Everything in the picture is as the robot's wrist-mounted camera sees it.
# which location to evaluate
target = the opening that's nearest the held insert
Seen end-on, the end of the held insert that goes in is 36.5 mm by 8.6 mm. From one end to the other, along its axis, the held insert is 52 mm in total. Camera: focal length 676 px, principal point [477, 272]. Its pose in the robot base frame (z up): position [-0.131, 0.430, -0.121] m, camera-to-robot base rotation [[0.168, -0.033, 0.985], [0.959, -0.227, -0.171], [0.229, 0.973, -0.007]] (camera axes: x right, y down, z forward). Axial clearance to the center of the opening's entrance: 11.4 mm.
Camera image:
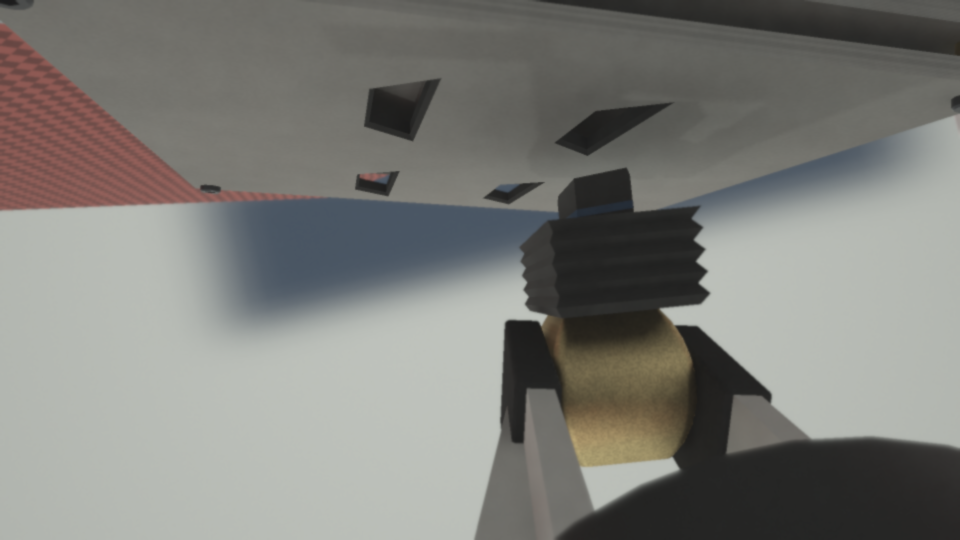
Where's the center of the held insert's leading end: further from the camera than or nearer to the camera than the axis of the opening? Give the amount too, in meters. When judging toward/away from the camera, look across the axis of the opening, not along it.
0.0011 m nearer
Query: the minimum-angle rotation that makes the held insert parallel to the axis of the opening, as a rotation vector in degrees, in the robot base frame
[7, -3, 0]
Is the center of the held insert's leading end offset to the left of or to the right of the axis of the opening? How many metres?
0.0024 m left
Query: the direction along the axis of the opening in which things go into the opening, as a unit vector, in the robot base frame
[0.10, 0.25, -0.96]
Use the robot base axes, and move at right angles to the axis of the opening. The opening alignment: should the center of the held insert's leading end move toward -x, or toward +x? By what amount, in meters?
0.0011 m +x
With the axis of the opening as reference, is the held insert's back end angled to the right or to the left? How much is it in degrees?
7.1 degrees right
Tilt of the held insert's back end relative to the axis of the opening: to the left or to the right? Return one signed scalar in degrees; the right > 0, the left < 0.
7.1
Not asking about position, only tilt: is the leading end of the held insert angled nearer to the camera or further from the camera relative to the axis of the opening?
Nearer
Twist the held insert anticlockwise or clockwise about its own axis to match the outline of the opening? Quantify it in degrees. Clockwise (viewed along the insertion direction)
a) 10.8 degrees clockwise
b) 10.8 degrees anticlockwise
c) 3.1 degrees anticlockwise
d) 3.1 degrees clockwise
a
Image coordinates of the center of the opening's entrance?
[599, 130]
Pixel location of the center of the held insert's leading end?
[585, 185]
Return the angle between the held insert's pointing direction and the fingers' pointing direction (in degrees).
75.5
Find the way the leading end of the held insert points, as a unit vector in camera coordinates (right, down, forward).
[-0.10, -0.99, 0.03]
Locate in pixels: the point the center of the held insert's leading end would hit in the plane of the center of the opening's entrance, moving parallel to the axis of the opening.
[587, 129]
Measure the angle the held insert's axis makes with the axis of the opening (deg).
7.6
